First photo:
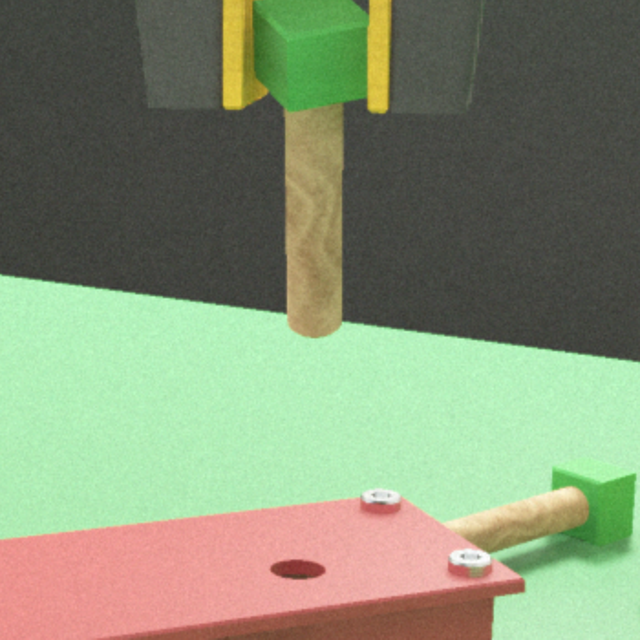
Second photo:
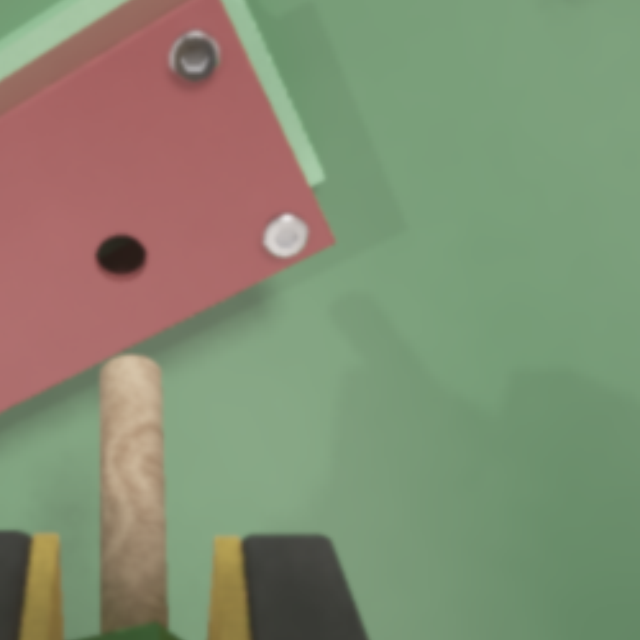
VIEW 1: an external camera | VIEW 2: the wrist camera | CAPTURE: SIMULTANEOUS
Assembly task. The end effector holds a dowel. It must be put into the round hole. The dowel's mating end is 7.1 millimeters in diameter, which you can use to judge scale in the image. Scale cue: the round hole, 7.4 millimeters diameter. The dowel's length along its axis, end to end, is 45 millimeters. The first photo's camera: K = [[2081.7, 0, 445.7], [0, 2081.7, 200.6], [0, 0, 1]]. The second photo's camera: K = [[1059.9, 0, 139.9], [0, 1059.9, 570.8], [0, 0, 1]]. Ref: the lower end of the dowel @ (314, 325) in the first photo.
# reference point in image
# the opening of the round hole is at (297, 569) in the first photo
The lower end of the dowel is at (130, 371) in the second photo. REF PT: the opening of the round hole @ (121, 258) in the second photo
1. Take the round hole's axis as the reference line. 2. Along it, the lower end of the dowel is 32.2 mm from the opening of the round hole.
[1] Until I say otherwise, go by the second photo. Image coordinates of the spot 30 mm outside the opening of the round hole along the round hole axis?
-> (125, 384)
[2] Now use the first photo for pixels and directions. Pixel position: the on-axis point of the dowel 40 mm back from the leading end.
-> (313, 46)
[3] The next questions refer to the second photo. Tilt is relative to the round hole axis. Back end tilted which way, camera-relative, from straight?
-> Away from the camera.
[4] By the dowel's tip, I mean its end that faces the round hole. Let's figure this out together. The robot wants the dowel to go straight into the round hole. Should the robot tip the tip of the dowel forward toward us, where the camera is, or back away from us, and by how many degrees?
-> Back away from us, 19.1 degrees.
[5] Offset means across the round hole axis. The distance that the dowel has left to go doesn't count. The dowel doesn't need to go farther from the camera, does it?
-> Yes, it does.
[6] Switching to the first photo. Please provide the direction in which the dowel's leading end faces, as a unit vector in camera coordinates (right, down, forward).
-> [-0.03, 0.87, 0.49]
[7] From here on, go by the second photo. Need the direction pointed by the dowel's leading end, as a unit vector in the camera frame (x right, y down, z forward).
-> [-0.02, -0.90, 0.43]
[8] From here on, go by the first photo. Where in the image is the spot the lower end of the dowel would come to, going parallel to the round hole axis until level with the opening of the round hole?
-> (305, 560)
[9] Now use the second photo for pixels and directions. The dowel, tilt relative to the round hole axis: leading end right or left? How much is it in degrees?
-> Right, 1.0°
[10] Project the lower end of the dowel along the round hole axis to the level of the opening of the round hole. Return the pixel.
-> (125, 235)
